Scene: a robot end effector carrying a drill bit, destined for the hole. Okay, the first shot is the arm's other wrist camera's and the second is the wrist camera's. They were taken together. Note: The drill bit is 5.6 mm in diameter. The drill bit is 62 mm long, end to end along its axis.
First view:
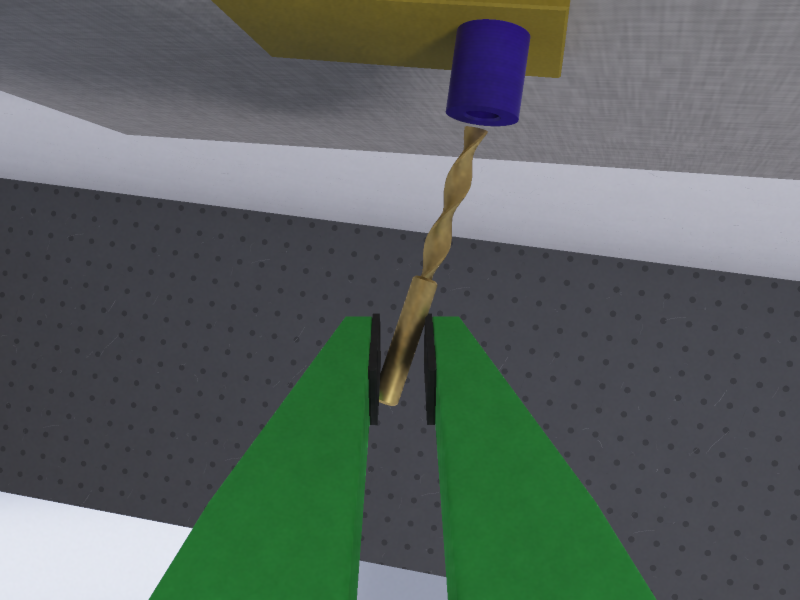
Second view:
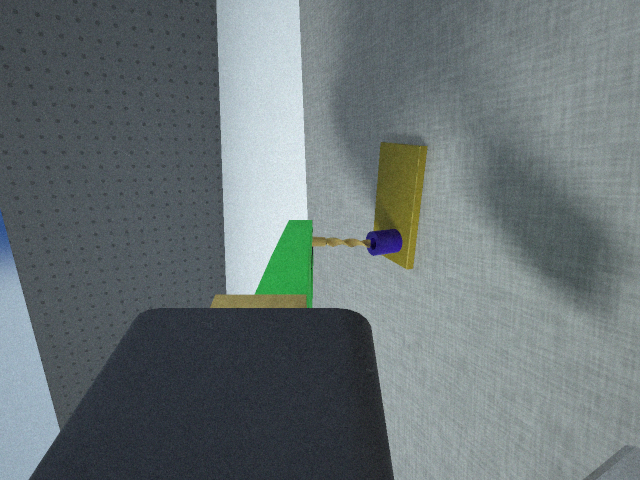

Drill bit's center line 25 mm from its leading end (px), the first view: (439, 238)
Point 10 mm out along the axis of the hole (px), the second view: (359, 245)
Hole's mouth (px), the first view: (481, 116)
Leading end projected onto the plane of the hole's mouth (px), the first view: (478, 114)
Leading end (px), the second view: (369, 243)
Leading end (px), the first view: (476, 129)
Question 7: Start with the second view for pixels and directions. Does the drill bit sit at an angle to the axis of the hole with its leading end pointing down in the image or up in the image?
Down
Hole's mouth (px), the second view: (372, 243)
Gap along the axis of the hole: 3.2 mm
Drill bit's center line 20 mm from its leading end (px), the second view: (344, 242)
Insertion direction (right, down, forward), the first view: [0.14, -0.99, -0.02]
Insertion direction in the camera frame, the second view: [0.90, -0.10, 0.44]
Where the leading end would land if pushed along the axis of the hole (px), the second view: (373, 243)
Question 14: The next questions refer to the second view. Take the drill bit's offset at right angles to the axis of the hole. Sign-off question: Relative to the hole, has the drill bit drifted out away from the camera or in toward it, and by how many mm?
In toward the camera, 1.3 mm
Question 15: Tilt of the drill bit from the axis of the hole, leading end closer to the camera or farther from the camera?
Farther
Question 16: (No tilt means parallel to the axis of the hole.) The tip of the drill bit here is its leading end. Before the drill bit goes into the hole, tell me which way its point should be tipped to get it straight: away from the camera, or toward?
Toward
